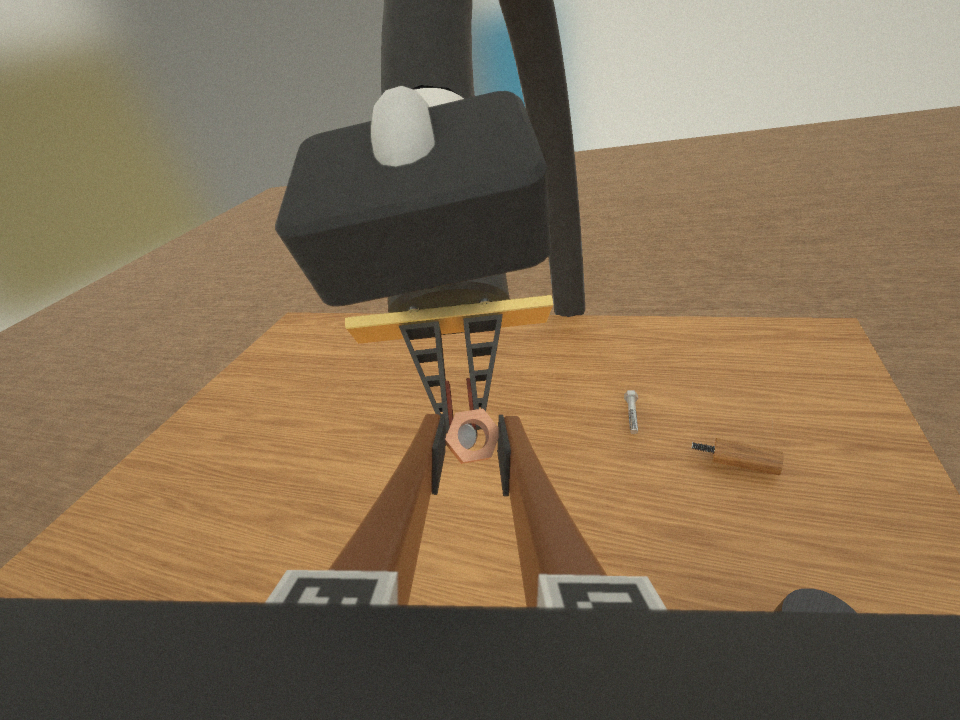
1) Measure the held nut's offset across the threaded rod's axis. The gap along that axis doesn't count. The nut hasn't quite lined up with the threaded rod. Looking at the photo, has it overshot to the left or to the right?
It has overshot to the right.
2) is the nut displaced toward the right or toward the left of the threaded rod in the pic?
toward the right
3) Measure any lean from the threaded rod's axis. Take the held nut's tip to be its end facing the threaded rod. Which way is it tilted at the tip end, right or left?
left
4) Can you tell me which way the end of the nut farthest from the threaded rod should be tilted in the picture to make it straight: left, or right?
Left
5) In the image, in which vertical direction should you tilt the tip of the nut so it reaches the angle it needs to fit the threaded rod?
Up
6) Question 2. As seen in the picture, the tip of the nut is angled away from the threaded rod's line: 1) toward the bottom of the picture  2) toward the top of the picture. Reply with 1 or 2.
1
